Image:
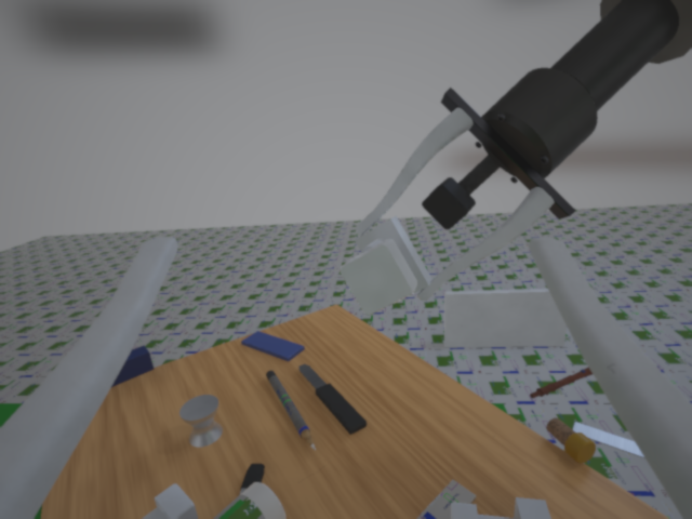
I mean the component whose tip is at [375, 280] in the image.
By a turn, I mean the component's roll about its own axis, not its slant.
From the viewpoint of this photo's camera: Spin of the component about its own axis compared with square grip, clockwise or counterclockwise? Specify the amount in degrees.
15° clockwise
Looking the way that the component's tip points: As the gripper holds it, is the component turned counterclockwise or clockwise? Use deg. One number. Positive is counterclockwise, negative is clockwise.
15
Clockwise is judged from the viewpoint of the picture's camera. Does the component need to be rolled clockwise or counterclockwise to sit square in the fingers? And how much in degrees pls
15° counterclockwise
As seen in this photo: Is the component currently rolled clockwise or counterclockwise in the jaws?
Clockwise
